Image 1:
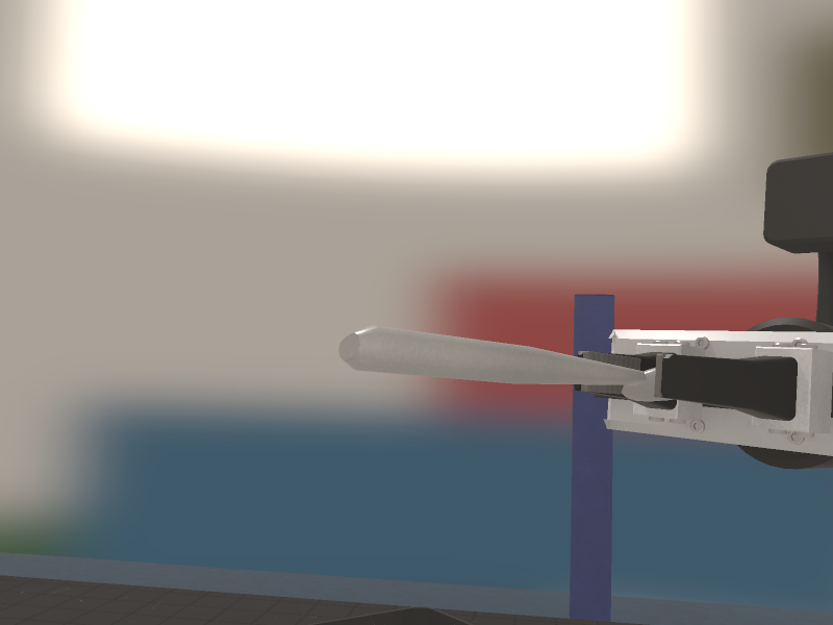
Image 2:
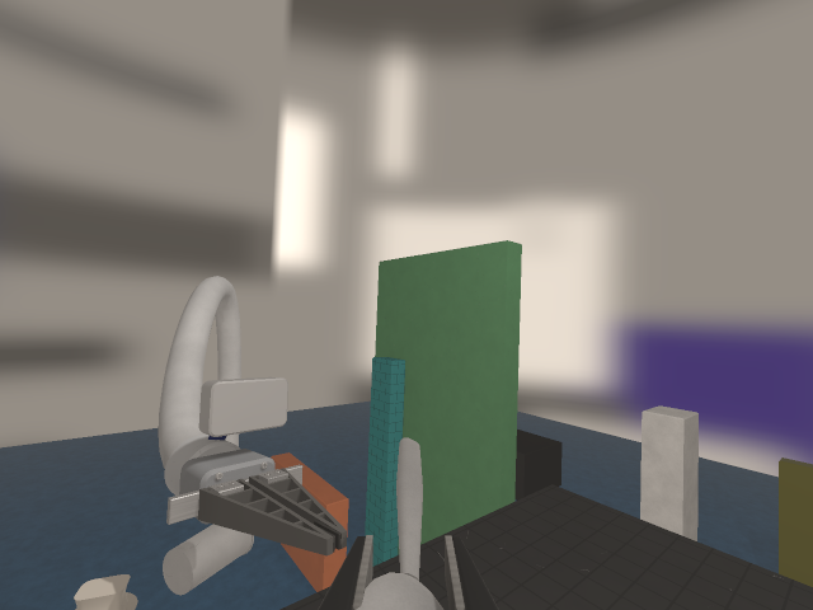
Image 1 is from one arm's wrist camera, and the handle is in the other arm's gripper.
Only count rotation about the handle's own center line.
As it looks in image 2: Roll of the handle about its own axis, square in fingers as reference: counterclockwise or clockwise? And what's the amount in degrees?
26 deg clockwise
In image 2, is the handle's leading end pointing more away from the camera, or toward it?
away
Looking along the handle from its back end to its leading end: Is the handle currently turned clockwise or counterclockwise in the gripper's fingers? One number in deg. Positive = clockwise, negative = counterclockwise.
26
